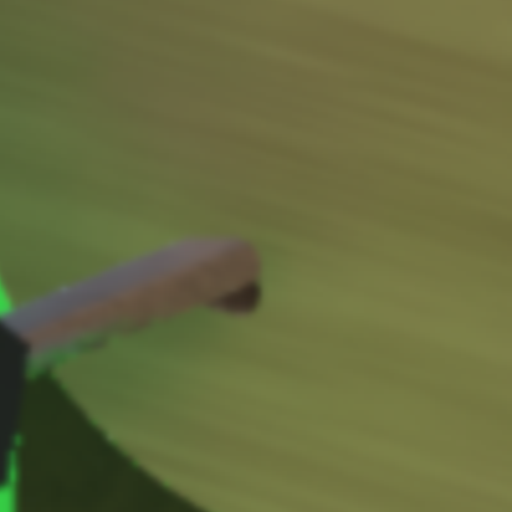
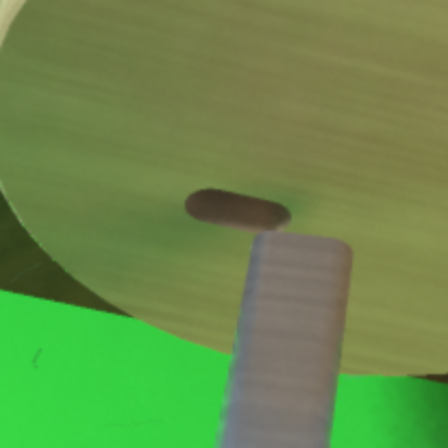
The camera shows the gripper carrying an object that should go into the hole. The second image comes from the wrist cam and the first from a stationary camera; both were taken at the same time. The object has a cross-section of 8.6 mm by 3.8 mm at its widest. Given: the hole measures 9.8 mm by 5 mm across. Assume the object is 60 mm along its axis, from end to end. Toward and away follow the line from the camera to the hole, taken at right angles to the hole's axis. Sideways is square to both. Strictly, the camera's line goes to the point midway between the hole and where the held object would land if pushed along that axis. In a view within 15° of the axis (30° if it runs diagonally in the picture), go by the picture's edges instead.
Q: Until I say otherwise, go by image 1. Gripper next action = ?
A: Tilt the object's back end 9° toward the bottom of the picture and 2° nearer to the camera, pivoting on its tip. Turn it 18° clockwise, as seen from its back end. Shift the object 0.8 mm toward the bottom of the picture and 7.1 mm further from the camera. Then slide it straight in.

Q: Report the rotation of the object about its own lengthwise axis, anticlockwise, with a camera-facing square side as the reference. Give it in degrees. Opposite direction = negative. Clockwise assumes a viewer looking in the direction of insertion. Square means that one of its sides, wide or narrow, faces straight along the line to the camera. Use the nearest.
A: -19
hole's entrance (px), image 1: (208, 280)
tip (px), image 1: (218, 261)
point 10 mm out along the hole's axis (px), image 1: (150, 323)
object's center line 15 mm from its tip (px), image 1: (107, 307)
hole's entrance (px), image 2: (238, 211)
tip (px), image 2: (302, 249)
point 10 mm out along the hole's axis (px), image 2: (234, 306)
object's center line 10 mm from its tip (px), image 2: (288, 343)
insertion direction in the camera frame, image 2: [0.04, -0.65, 0.76]
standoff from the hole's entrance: 7.1 mm
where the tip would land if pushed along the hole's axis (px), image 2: (303, 183)
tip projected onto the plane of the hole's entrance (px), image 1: (258, 230)

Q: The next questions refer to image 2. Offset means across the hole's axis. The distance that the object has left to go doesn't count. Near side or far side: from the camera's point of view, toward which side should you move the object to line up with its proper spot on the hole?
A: Far side
